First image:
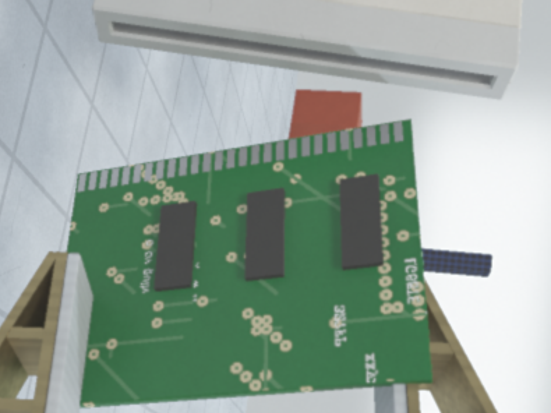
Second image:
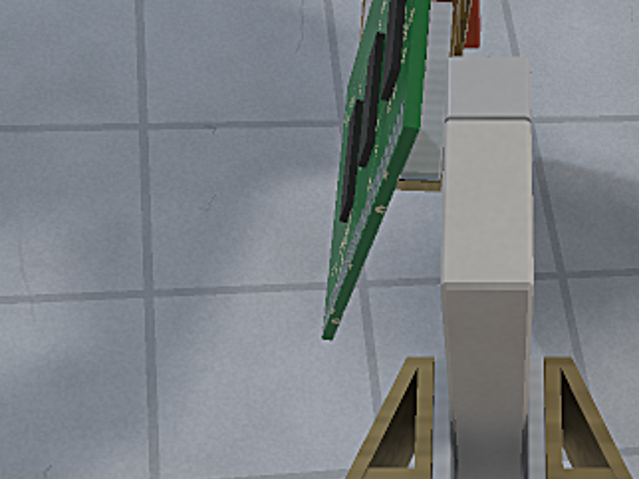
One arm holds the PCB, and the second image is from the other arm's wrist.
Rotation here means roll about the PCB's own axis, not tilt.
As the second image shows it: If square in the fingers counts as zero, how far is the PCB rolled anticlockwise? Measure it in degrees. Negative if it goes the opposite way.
-17
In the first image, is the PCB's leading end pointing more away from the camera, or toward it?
away
